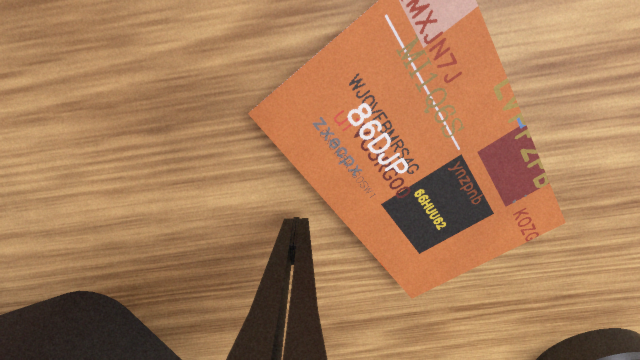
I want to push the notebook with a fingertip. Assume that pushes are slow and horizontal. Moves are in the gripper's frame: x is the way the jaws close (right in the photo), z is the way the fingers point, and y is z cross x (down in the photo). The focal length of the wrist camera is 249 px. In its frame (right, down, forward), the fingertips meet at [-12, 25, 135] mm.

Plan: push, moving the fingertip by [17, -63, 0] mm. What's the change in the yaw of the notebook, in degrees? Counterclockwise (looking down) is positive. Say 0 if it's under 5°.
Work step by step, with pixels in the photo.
The push goes from [296, 225] to [330, 105].
In the photo, it goes mostly up.
The center of mass is at [420, 169].
The push's line passes left of the center of mass.
Pushing up, left of the center of mass, turns it clockwise.
Answer: -23
